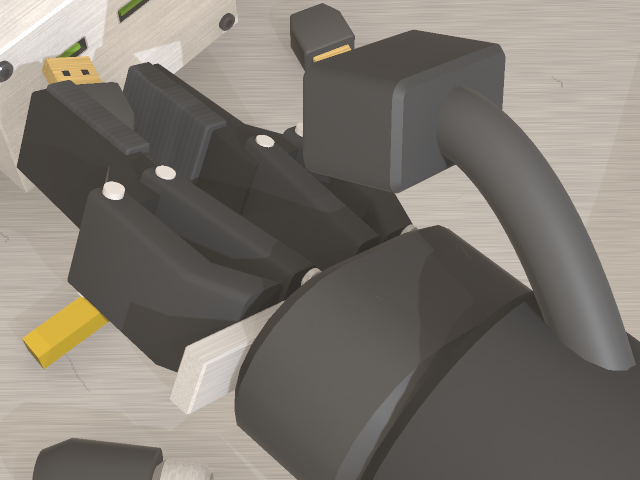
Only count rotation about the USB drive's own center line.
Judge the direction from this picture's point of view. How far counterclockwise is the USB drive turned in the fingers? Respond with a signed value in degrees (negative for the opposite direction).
4.8

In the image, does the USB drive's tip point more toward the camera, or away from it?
away
